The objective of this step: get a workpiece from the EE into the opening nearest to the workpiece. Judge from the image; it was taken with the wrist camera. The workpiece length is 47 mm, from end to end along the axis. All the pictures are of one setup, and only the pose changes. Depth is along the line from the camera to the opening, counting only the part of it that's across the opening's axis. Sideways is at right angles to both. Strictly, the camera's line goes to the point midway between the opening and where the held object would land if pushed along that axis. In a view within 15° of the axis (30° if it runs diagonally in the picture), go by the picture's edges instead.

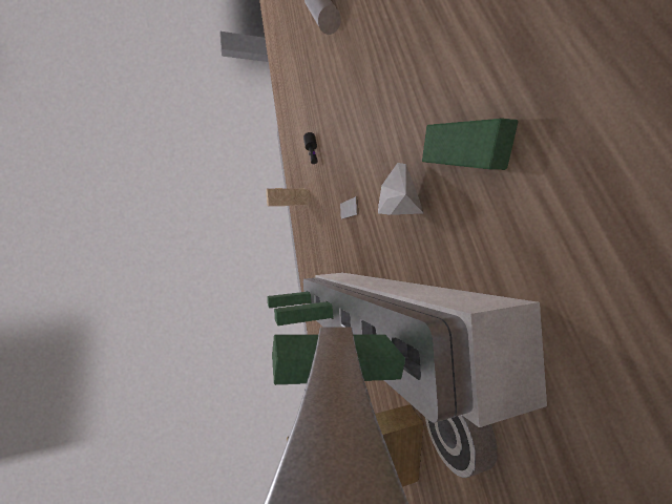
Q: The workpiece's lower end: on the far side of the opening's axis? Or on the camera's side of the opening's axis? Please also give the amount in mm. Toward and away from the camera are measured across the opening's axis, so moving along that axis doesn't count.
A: Far side, 2.7 mm
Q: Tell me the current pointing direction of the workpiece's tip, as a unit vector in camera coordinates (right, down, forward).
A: [0.96, 0.08, 0.27]

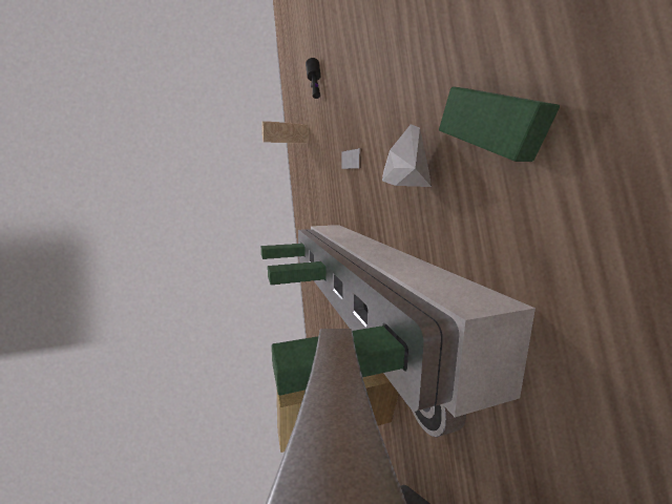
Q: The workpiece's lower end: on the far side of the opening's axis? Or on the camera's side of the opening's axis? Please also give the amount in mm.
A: 0.0 mm
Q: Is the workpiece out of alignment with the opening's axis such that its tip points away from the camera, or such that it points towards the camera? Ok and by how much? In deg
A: 0°
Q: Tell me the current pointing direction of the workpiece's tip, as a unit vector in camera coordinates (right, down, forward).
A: [0.95, -0.07, 0.30]

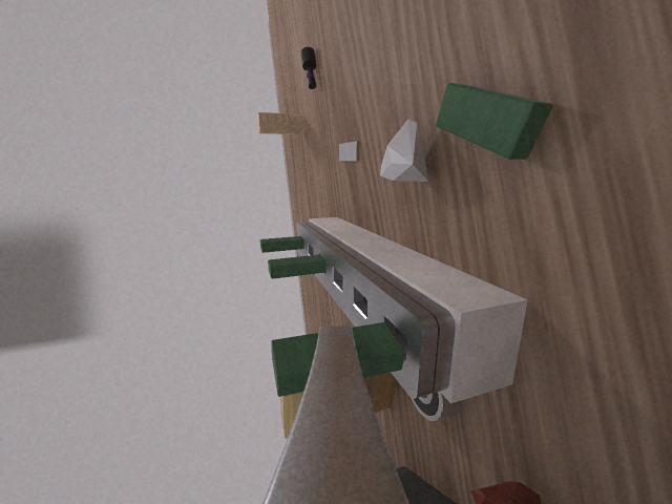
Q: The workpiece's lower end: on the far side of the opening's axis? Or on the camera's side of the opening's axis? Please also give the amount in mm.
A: Camera's side, 4.2 mm
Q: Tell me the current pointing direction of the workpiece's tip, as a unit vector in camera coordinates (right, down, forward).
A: [0.95, -0.07, 0.30]
